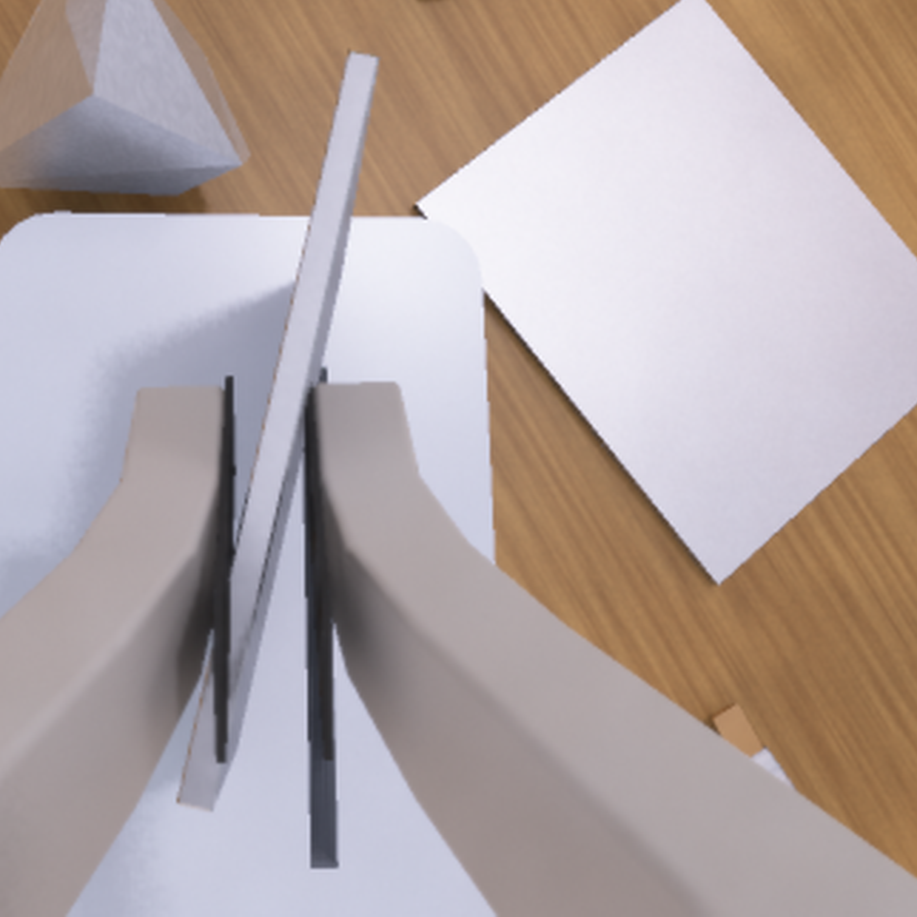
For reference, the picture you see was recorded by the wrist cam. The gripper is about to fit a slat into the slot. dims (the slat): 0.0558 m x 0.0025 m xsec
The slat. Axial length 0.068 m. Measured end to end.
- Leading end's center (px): (281, 497)
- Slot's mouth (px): (319, 608)
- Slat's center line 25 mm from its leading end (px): (282, 472)
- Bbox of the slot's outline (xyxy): [300, 365, 338, 869]
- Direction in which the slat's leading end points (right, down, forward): [-0.02, 0.27, 0.96]
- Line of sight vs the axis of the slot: 10°
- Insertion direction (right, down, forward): [-0.16, 0.21, 0.97]
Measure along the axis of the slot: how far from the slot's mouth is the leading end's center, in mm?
Hard to tell when looking along the axis: about 0 to 15 mm. A look from the side would settle it.
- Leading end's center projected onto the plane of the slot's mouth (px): (278, 498)
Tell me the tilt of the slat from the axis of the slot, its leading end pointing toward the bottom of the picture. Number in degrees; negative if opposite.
3
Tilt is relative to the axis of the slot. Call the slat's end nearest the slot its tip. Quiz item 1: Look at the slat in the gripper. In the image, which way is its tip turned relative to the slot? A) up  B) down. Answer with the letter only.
B
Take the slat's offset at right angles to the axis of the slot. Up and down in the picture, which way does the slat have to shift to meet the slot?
Down
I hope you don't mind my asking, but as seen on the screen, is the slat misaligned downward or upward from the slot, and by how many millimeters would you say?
Upward, 13 mm
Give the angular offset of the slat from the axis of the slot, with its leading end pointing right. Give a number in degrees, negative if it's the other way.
8
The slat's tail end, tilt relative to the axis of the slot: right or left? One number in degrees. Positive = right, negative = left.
-8
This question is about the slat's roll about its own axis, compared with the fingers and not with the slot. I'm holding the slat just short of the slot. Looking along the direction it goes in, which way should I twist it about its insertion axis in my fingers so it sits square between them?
Counterclockwise
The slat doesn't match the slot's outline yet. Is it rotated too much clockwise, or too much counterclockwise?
It's rotated too much clockwise.
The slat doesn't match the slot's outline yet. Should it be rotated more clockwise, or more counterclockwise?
It should be rotated more counterclockwise.
